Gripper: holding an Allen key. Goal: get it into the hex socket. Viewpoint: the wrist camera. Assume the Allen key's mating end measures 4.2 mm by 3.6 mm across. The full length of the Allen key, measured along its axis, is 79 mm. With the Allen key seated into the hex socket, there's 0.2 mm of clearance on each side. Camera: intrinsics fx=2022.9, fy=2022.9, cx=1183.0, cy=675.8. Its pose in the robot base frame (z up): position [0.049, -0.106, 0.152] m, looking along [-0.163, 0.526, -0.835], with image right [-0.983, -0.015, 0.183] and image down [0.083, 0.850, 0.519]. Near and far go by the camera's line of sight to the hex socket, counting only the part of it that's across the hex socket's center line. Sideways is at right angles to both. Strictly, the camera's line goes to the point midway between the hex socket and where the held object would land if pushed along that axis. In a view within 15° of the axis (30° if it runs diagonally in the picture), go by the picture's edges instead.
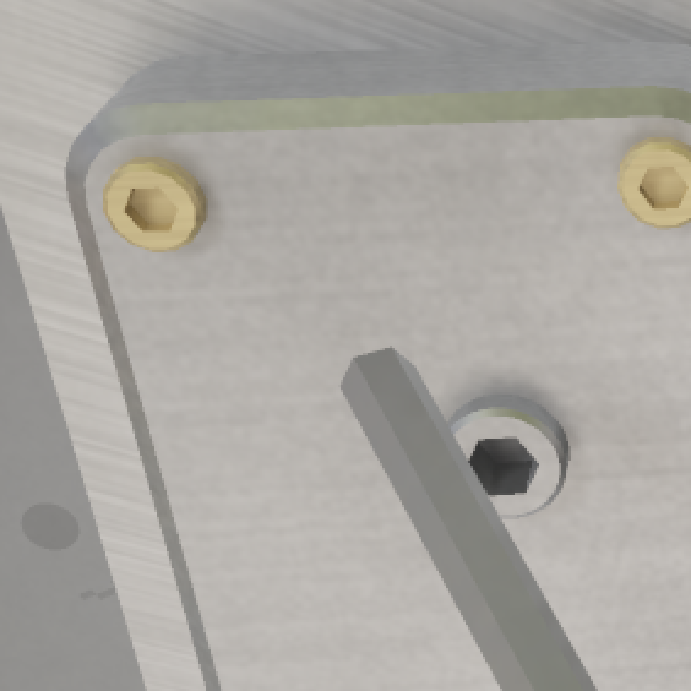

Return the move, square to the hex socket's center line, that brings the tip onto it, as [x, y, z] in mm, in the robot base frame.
[-3.5, 12.9, 0.0]
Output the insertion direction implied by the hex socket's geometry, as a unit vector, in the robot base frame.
[0.00, 0.00, -1.00]
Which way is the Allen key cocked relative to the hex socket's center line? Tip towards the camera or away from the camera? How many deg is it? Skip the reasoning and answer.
Towards, 11°
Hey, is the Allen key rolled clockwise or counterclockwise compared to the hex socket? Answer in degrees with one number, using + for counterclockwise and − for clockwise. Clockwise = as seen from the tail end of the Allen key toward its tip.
0
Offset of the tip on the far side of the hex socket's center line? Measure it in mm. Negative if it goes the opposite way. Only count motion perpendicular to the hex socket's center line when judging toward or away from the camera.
-10.4
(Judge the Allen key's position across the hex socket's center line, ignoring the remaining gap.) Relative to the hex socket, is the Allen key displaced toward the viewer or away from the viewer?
Toward the viewer
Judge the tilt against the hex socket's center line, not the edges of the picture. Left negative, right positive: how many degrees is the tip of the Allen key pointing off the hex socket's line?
-30°
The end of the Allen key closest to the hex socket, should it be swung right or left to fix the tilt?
It should be swung right.
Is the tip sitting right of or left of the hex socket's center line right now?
Left
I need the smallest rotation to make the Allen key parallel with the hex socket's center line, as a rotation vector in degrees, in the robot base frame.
[21, 24, 0]
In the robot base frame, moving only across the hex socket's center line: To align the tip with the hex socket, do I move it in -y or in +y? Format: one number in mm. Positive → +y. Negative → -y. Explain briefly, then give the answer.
Move right ≈ 8.4 mm, along [-0.92, 0.40, 0.00]
Move away from the camera ≈ 10.4 mm, along [0.40, 0.92, 0.00]
y: 8.4 × 0.4 + 10.4 × 0.92 = 12.9 mm
So: 12.9
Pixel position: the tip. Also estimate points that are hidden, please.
(375, 373)
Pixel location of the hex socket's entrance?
(502, 466)
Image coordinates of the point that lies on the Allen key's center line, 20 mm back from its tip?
(511, 620)
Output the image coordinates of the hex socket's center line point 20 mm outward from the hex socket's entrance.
(468, 617)
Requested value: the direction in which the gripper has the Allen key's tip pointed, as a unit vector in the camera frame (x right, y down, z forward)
[-0.53, -0.71, 0.46]
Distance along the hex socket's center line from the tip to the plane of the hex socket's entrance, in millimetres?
14.2 mm
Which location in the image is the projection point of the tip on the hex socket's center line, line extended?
(479, 569)
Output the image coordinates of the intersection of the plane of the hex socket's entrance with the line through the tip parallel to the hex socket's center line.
(410, 282)
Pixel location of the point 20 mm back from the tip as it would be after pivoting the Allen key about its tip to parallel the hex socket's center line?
(313, 537)
